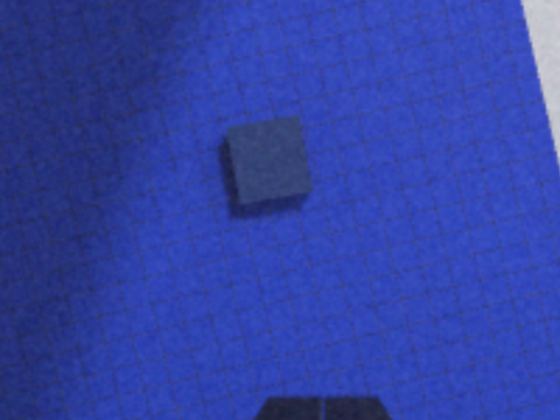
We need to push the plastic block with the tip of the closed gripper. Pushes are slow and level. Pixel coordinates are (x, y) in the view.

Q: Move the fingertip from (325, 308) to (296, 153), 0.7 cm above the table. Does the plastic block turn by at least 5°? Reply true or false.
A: true
